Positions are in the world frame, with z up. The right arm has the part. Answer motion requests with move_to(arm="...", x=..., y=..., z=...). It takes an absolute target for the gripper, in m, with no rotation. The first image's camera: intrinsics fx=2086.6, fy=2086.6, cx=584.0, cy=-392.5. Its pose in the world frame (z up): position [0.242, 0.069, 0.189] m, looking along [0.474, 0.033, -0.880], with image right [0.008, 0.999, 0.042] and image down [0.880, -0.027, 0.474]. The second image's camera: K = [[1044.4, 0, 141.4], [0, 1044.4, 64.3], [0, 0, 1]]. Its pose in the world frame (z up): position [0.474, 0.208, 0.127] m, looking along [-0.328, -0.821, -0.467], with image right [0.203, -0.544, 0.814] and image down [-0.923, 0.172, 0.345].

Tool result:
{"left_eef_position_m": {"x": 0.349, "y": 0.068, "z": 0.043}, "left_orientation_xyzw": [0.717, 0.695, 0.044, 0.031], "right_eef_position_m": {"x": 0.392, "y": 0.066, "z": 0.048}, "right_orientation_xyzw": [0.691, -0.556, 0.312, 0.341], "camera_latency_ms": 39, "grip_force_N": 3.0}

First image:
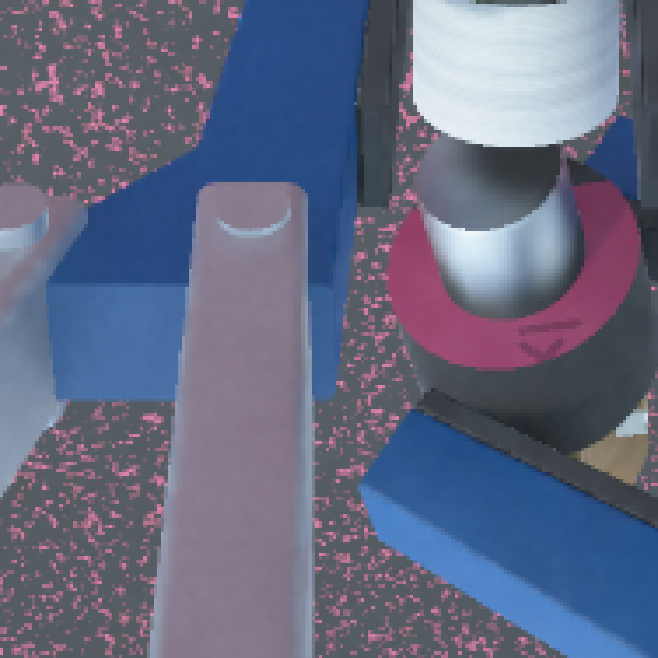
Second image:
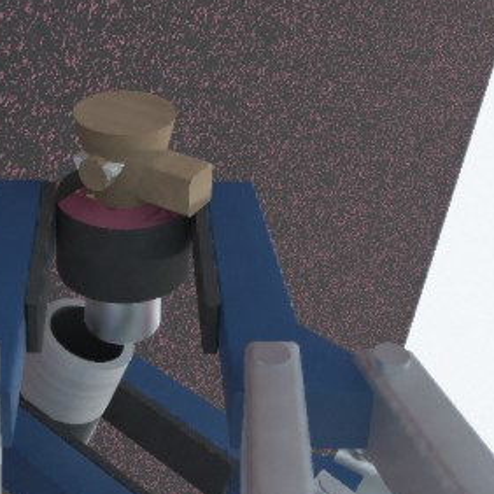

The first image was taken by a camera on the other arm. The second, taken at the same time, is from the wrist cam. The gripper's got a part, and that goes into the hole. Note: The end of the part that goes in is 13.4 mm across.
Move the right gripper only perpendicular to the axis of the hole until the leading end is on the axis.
move_to(arm="right", x=0.393, y=0.068, z=0.044)
